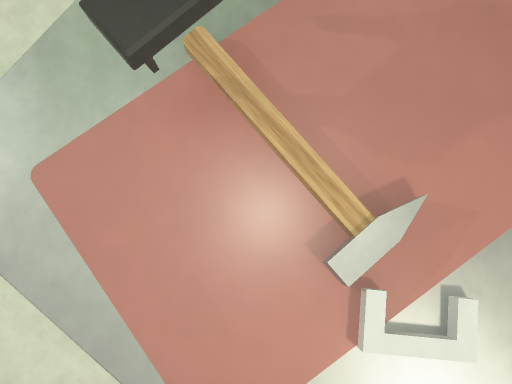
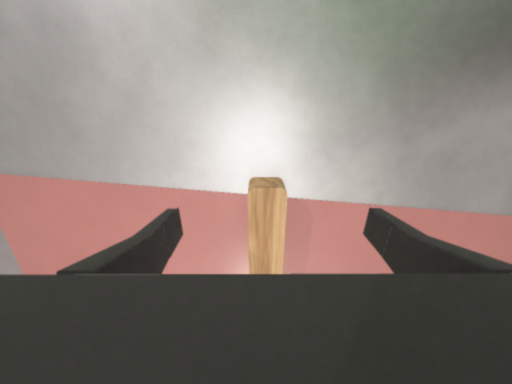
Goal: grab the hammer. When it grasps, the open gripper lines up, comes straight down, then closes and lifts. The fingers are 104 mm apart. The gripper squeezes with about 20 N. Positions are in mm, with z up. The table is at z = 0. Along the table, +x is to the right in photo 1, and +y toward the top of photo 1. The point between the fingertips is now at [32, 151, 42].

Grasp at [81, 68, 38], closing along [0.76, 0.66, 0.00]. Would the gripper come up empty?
Yes.
